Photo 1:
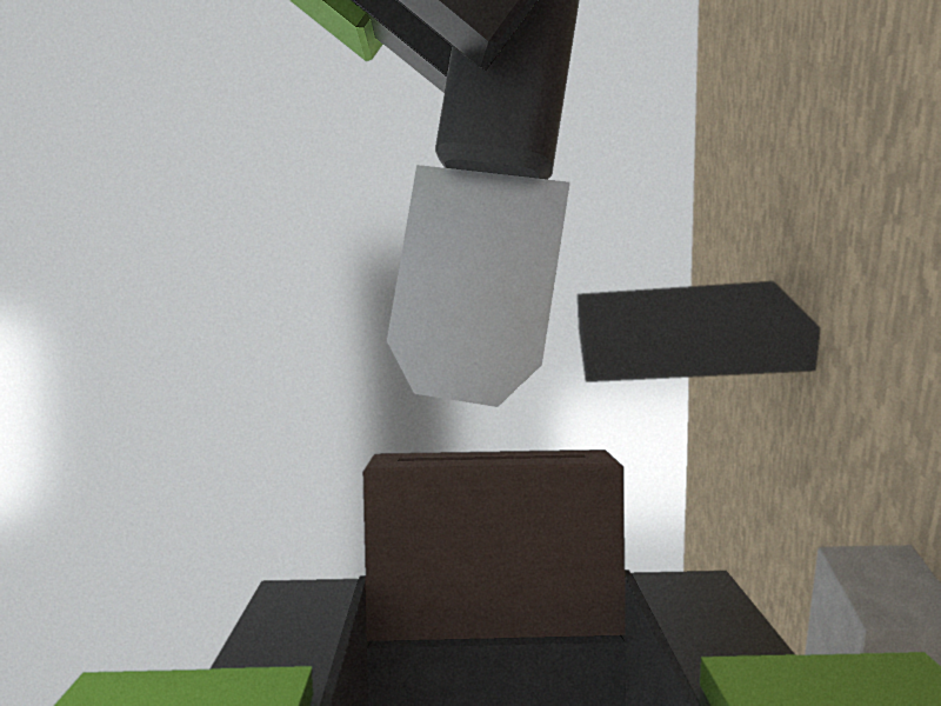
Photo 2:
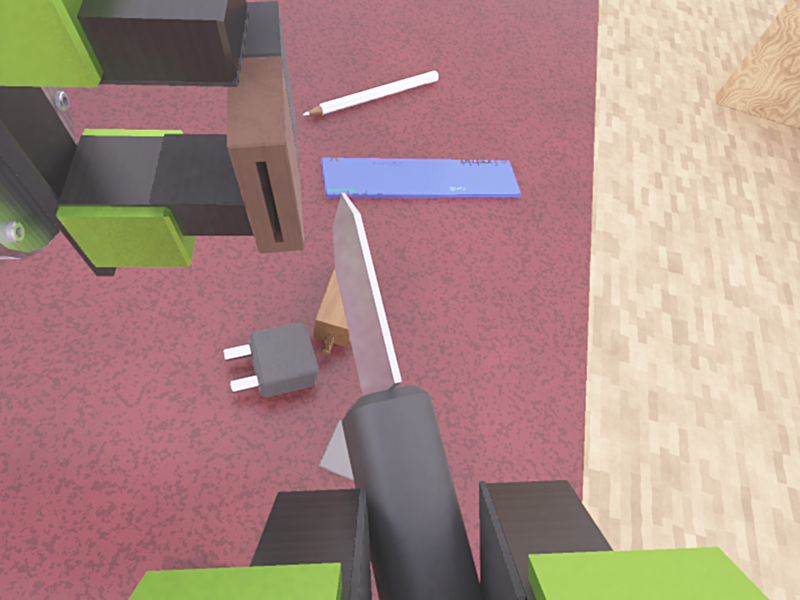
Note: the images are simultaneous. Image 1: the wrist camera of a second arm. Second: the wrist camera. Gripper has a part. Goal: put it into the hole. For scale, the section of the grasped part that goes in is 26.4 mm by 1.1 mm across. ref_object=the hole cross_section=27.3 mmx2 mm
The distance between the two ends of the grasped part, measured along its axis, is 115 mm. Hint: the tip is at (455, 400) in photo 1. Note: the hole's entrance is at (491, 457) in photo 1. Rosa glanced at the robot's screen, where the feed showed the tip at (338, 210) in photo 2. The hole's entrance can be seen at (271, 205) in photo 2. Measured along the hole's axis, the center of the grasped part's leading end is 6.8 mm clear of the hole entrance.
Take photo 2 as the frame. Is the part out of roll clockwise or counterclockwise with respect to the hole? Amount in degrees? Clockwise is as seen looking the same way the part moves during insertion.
clockwise, 9 degrees

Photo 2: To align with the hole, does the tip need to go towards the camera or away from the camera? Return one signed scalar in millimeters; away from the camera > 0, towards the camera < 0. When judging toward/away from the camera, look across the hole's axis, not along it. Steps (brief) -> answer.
Photo 2: tip at (338, 210), hole at (271, 205)
Photo 1: tip at (455, 400), hole at (491, 457)
Let g be the gap along the axis, d the offset away from photo 2's camera, and s the offset to the right in photo 2
s ≈ 13.7 mm
In photo 2 it looks 1.0 mm out along the axis: 0.78 g + 0.62 d - 0.04 s = 1.0
In photo 1 it looks -5.8 mm across the axis (right is positive): 1.0 d + 0.01 s = -5.8
Solving: g = 6.7 mm, d = -5.9 mm
Final answer: 5.9

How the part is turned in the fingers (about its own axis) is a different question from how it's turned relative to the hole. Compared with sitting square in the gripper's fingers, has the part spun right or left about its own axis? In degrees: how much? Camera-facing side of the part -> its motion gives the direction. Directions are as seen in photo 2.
right, 13 degrees

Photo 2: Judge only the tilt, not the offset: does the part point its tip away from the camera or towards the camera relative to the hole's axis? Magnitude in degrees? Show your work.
If it were straight, the part would be seen about 52° from end-on
It's seen about 63° from end-on
Its tail end leans 63 - 52 = 11° away from the camera, so its tip points towards the camera
Final answer: towards, 11 degrees

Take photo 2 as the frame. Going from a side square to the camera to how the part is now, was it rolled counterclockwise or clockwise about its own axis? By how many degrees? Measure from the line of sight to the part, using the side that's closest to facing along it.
clockwise, 14 degrees

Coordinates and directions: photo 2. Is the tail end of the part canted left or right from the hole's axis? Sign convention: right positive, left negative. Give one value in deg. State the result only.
7

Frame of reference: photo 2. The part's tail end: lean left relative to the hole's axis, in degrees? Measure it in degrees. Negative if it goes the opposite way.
-7
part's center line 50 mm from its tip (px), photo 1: (502, 110)
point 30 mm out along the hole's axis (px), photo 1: (488, 250)
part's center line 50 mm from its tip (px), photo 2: (396, 459)
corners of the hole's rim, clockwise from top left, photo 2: (255, 161), (265, 161), (284, 242), (275, 242)
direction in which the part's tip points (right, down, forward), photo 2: [-0.24, -0.93, 0.29]
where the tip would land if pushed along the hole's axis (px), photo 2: (335, 184)
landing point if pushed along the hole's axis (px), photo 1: (456, 441)

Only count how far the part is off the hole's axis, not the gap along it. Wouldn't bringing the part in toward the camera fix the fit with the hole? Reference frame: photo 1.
Yes

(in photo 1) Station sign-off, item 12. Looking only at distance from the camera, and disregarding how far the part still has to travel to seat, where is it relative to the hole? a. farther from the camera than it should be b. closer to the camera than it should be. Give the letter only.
a

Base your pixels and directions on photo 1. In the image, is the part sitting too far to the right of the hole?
No

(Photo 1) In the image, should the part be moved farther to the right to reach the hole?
Yes
